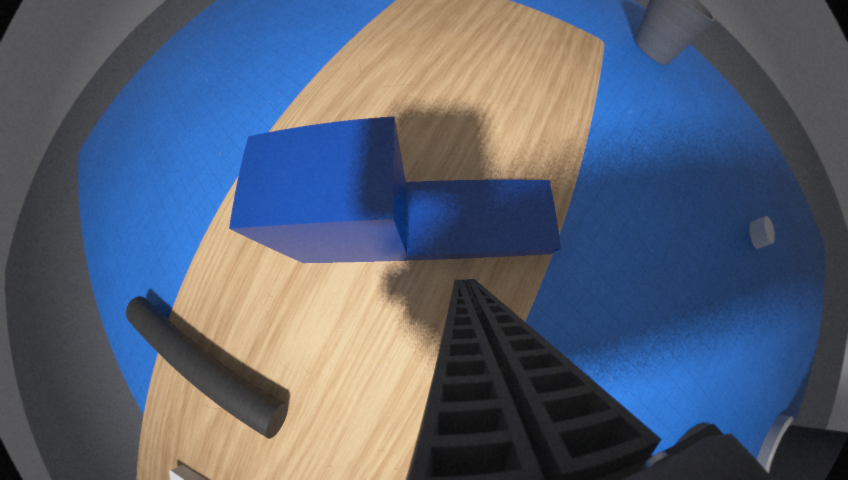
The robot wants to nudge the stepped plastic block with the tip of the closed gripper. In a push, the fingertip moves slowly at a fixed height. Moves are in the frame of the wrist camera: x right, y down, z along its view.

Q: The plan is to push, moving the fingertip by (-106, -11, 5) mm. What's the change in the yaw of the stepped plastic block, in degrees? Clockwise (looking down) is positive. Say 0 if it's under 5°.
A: 0

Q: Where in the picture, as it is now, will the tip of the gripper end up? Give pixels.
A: (280, 261)
